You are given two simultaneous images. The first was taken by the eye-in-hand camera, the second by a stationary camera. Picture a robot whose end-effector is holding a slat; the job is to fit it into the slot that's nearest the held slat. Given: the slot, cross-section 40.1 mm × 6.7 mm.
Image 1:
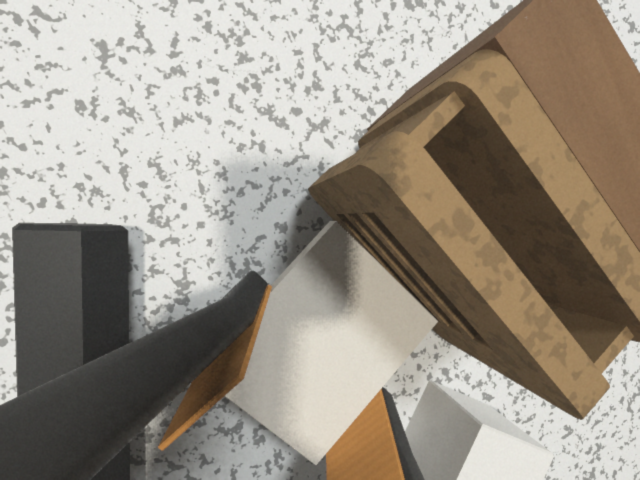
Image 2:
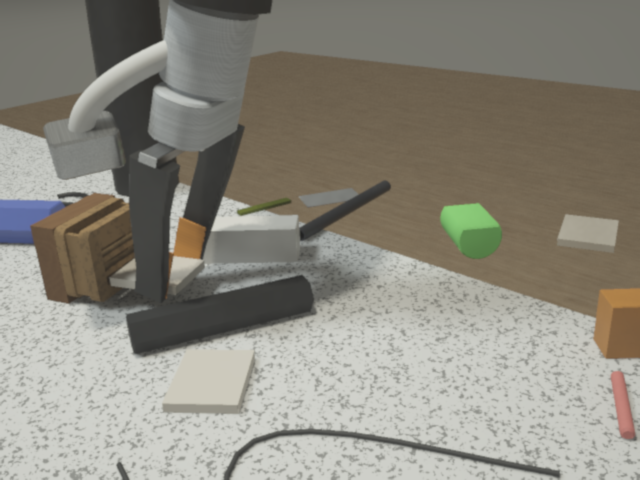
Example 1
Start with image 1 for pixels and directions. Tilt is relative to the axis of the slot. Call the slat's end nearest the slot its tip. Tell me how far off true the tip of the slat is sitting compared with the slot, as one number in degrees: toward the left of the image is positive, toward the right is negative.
3°
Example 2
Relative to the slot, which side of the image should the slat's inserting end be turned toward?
Right
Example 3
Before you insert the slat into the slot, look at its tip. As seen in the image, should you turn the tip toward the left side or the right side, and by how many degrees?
The right side, 3 degrees
